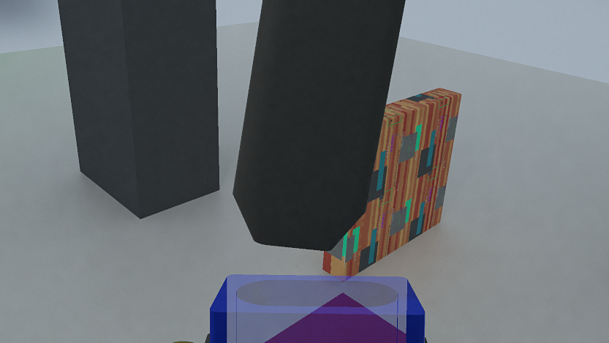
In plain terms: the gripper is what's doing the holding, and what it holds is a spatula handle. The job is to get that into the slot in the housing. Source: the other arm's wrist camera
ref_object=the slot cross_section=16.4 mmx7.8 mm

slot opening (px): [316, 292]
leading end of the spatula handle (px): [293, 243]
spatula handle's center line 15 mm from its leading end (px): [321, 82]
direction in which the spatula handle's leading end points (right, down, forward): [-0.17, 0.98, 0.13]
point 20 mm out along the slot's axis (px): [318, 94]
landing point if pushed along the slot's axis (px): [292, 308]
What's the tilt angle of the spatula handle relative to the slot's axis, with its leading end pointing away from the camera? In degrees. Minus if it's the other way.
+4
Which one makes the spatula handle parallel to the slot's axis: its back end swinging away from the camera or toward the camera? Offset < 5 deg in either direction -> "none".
none
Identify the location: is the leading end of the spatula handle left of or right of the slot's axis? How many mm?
2 mm left
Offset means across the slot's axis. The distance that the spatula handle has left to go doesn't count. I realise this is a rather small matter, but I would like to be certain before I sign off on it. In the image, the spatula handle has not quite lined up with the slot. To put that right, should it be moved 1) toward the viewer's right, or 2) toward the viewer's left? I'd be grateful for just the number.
1
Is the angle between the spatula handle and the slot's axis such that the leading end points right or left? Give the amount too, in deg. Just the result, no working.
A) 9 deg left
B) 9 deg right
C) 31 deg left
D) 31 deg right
A
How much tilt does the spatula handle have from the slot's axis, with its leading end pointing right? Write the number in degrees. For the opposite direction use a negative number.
-9
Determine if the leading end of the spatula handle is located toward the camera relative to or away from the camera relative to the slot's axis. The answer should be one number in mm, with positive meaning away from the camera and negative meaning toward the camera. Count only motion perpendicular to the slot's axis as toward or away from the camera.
-5
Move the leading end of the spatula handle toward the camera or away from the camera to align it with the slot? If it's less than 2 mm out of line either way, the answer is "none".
away
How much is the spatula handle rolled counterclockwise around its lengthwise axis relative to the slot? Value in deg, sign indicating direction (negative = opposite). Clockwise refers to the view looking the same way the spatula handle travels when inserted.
+12
